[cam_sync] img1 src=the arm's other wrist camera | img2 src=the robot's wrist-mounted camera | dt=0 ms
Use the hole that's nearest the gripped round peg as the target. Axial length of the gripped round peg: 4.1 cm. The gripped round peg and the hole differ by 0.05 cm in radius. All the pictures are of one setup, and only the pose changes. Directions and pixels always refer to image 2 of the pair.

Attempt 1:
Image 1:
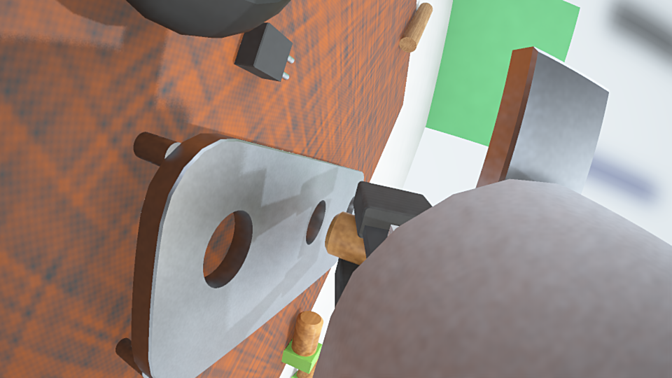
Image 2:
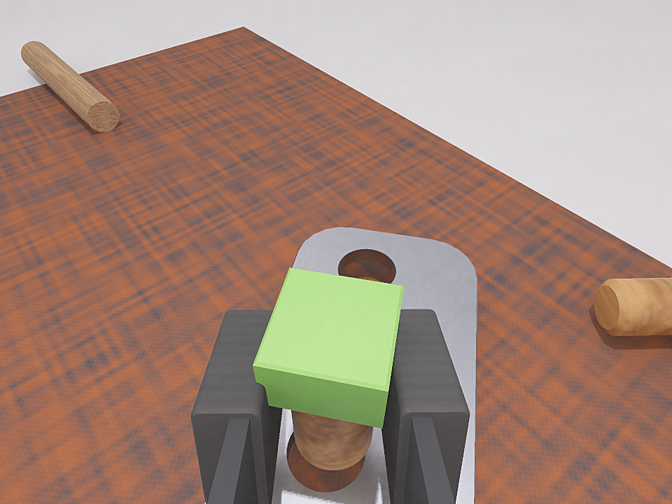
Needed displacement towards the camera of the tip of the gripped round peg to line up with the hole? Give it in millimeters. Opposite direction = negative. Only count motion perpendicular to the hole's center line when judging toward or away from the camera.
1.0

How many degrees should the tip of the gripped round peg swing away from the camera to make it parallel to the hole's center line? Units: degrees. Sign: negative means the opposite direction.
0.0
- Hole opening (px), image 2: (326, 450)

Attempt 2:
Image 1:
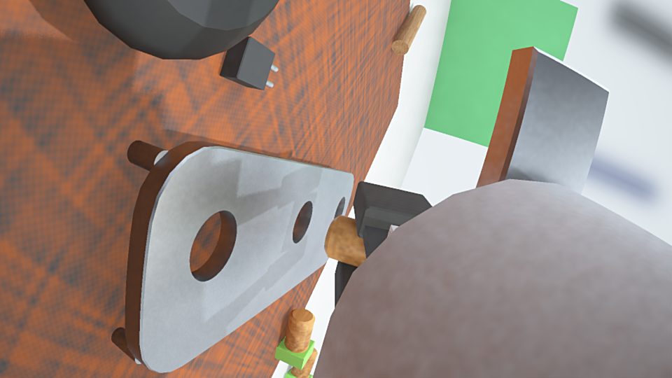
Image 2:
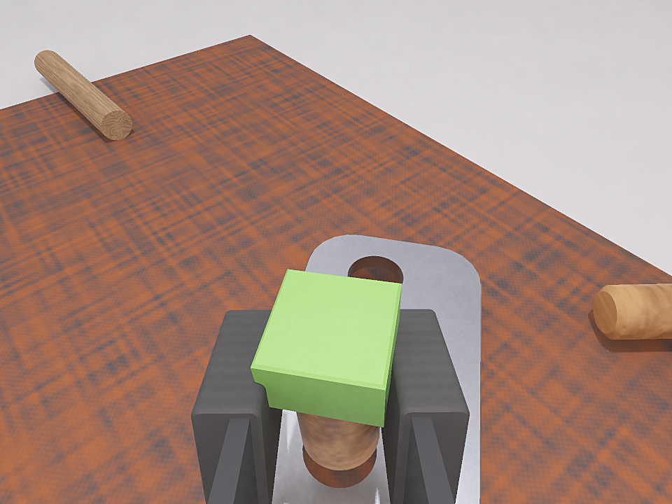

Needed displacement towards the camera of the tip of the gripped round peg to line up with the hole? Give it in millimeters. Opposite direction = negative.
-2.1

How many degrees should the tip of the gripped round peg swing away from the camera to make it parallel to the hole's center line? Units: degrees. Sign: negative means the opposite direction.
-0.1
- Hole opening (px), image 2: (339, 449)

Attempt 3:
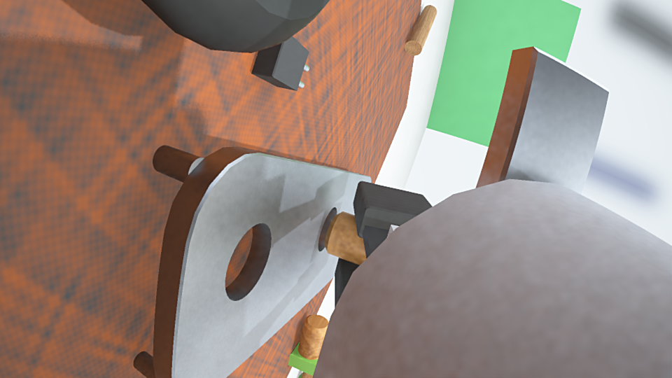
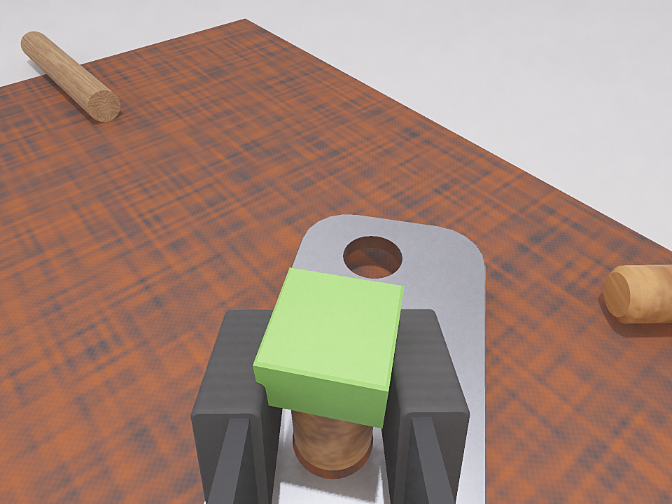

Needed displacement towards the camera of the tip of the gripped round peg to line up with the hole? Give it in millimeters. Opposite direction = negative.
0.0

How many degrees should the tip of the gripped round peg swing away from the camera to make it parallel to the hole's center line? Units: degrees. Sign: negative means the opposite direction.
0.0
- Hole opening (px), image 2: (332, 437)

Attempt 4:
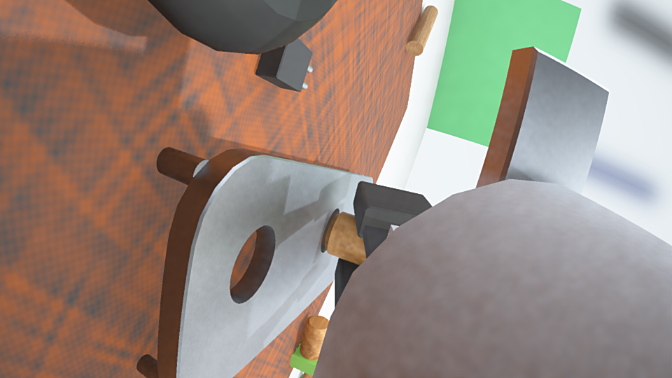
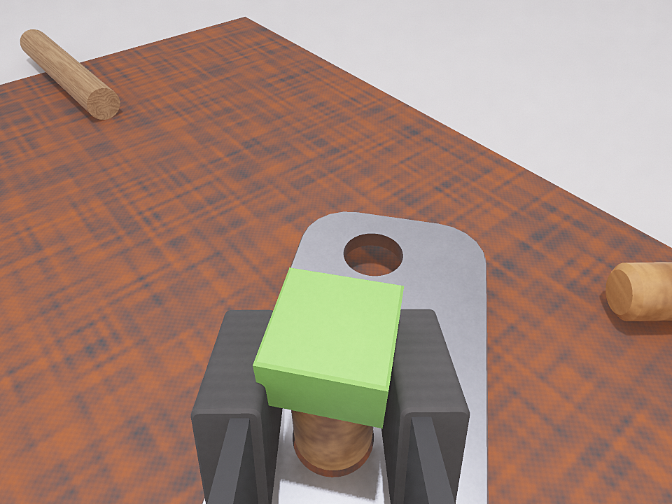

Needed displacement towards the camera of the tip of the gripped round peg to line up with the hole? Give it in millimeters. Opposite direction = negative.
0.0

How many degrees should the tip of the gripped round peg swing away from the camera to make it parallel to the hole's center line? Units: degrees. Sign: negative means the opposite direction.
0.0
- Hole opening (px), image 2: (333, 435)

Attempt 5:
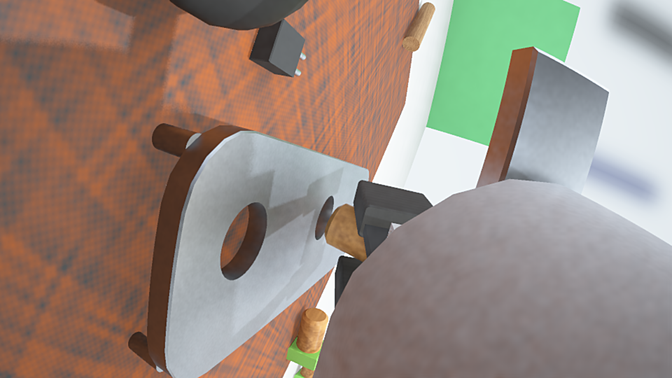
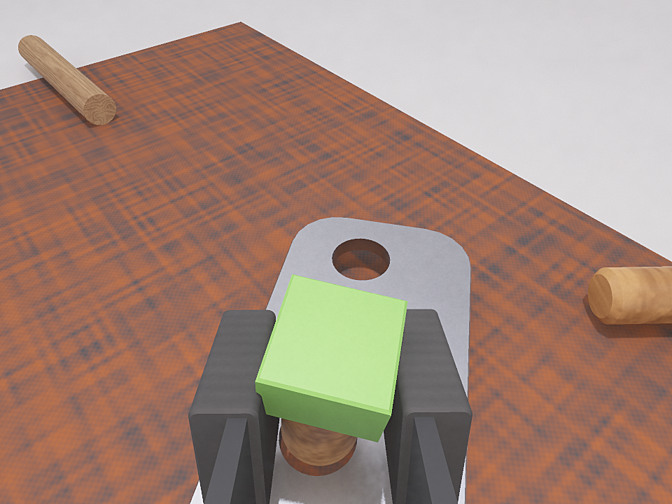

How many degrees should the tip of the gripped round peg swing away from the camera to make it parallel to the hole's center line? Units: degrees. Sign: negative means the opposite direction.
-5.9
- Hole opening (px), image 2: (318, 435)

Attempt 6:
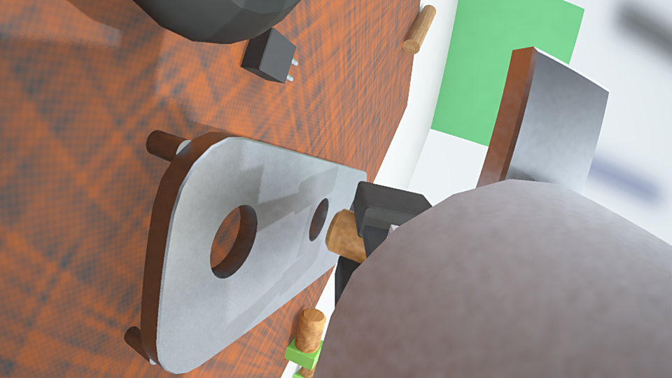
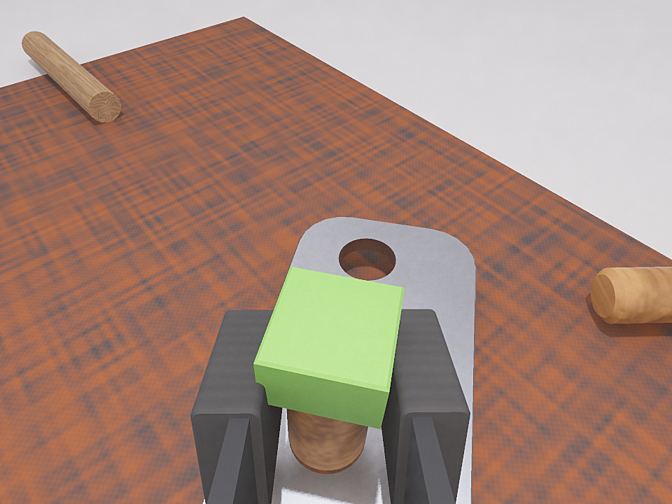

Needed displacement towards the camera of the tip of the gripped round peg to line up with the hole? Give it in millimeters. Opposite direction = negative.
-2.9

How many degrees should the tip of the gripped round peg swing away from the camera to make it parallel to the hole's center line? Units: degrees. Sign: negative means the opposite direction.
1.0
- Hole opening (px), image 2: (327, 434)
